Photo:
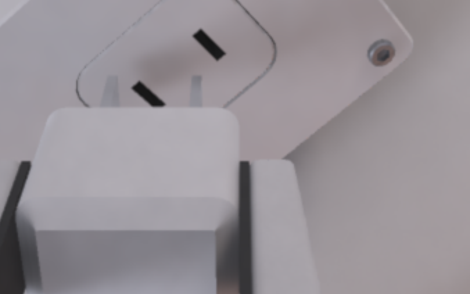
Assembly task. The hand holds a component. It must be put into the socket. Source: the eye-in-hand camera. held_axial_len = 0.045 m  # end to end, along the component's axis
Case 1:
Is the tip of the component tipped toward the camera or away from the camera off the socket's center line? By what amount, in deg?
away, 12 deg

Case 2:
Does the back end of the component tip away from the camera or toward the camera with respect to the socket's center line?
toward

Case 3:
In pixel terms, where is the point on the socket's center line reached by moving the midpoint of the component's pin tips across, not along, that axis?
[186, 86]

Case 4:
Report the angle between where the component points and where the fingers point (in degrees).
0 deg

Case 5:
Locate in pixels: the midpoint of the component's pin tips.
[155, 93]

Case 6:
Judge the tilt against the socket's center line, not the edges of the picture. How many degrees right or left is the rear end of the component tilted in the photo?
13° left.

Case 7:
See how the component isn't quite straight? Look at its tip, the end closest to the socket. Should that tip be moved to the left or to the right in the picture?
Left

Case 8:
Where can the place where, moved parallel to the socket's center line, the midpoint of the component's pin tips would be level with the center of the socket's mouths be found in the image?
[149, 76]

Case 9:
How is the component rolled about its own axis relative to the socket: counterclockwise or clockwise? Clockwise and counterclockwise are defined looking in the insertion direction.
clockwise

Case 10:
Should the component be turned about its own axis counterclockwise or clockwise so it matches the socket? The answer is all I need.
counterclockwise

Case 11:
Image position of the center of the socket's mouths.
[178, 70]

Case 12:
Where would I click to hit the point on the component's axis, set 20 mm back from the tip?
[145, 159]

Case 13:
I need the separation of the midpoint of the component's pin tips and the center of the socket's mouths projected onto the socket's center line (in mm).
4.7 mm
